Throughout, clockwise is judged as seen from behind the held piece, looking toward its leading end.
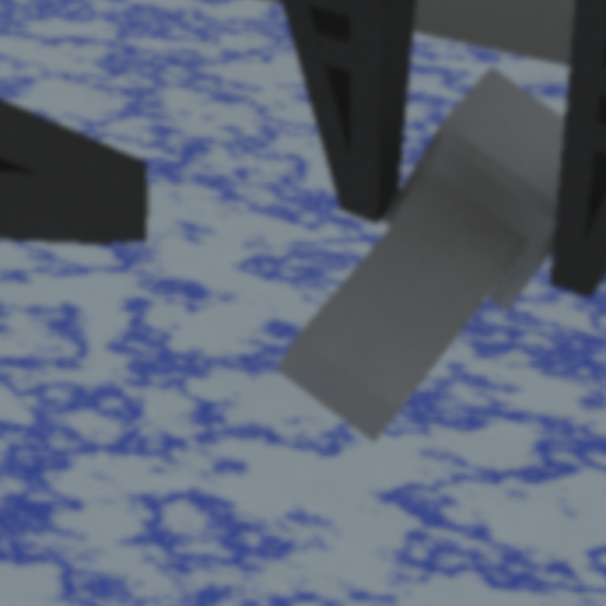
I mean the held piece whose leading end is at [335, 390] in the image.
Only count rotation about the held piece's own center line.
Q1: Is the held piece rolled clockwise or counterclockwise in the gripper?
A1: Counterclockwise
